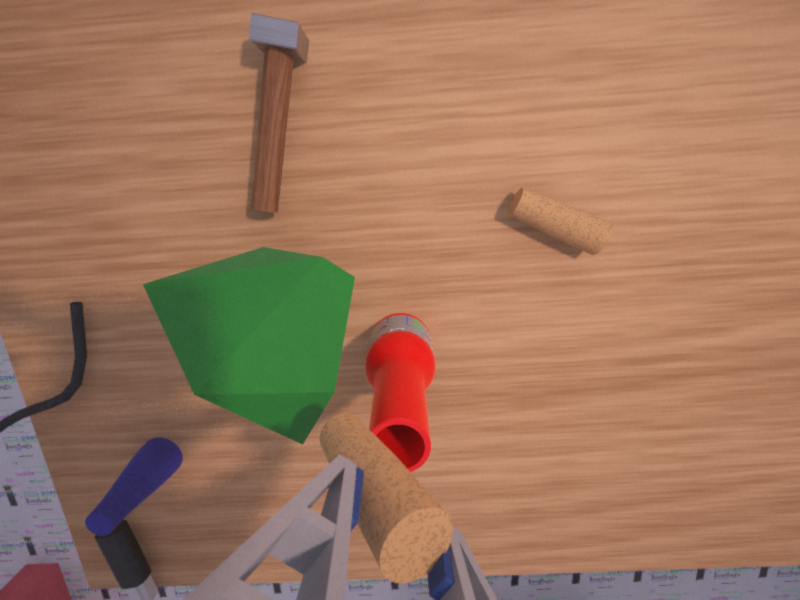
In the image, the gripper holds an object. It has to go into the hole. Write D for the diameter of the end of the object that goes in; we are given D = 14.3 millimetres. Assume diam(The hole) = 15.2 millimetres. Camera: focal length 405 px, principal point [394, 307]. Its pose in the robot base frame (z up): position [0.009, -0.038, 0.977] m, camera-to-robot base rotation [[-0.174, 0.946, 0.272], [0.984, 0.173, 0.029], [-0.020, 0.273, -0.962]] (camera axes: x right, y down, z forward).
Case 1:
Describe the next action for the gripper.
Swing the object's rear end 27 deg left and 6 deg farther from the camera, pivoting on its tip. Shift the object 16.3 mm right and 6.6 mm farther from the camera. Then push it straight in.
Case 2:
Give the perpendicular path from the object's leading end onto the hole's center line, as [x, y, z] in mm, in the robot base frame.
[5.8, 16.6, 0.0]
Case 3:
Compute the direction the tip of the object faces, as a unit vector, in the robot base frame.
[0.11, -0.45, -0.88]
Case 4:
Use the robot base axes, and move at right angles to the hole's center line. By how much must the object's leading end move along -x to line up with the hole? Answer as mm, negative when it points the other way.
-5.8
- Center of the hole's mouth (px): [398, 447]
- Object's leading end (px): [341, 434]
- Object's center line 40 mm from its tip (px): [414, 541]
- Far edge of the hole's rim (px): [395, 469]
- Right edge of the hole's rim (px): [424, 450]
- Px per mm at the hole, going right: 3.5
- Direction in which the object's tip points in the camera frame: [-0.45, -0.22, 0.87]
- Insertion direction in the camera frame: [0.02, -0.27, 0.96]
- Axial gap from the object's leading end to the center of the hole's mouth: 6.6 mm
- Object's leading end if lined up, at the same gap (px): [398, 462]
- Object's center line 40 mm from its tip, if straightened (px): [307, 566]
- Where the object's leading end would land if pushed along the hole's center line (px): [344, 420]
